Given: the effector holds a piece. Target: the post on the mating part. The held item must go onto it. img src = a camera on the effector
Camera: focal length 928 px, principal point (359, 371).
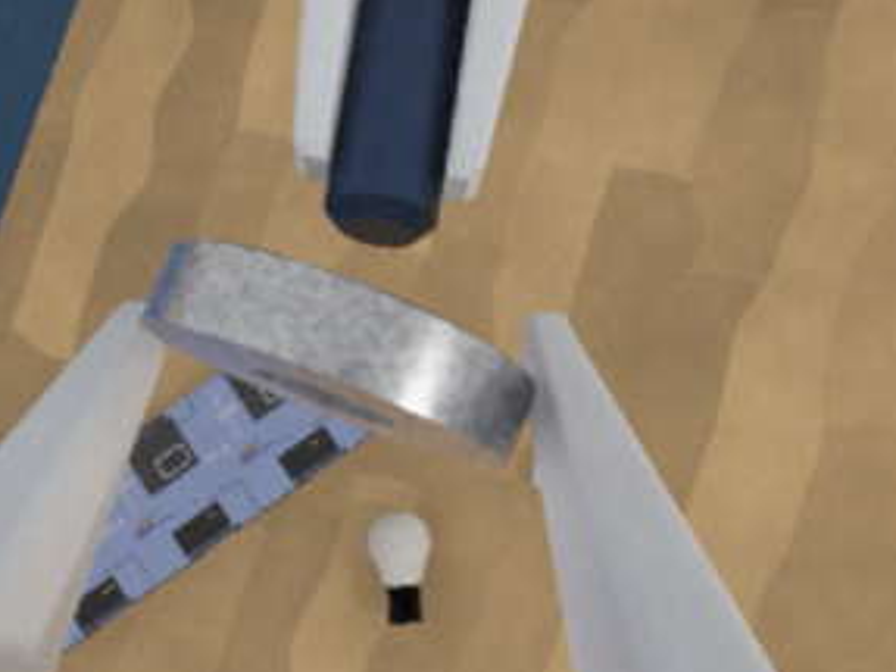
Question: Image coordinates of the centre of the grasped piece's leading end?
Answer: (353, 324)

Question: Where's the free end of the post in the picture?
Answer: (377, 232)

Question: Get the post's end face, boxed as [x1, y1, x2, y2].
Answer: [337, 216, 418, 247]

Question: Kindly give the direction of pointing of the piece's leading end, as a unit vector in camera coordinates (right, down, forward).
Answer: [0.36, -0.92, 0.13]

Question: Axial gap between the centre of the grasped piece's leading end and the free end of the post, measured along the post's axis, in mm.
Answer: 11.9 mm

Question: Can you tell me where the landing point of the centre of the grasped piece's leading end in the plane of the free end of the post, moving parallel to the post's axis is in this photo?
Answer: (369, 225)

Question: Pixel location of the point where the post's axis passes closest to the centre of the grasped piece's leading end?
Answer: (361, 330)

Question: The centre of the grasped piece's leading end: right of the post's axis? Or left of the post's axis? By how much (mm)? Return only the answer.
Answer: 1.1 mm left

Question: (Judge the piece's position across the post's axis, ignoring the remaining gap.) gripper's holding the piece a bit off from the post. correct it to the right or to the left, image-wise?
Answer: to the right

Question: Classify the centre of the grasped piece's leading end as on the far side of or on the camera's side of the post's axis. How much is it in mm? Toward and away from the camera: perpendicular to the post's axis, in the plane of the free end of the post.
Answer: 2.1 mm to the camera's side

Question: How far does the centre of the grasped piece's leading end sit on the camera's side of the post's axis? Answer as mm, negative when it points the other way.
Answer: +2.1

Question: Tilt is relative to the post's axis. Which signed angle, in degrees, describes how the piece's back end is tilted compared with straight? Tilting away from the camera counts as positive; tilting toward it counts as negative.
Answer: +3.7°

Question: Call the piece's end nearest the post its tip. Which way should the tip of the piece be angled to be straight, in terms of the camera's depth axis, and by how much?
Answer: Away from the camera, 3.7°
